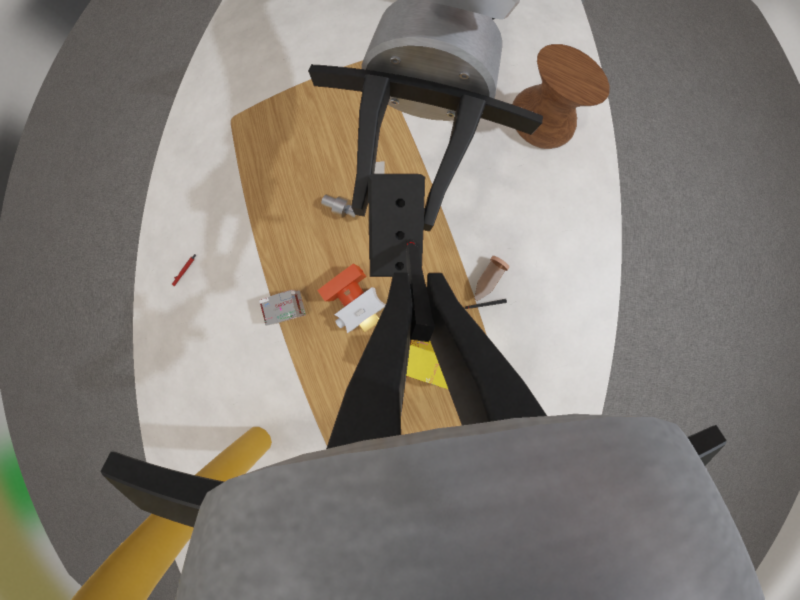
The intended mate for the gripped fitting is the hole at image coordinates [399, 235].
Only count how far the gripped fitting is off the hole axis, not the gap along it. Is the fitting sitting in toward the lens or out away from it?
out

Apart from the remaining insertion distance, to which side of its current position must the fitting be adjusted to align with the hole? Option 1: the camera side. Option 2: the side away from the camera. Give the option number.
1

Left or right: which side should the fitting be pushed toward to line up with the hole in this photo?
left

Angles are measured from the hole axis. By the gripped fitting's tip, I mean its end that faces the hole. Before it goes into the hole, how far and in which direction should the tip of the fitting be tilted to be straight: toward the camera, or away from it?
10° away from the camera

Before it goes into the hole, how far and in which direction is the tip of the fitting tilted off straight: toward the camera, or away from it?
10° toward the camera

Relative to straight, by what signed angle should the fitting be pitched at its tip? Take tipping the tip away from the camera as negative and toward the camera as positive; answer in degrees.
-10°
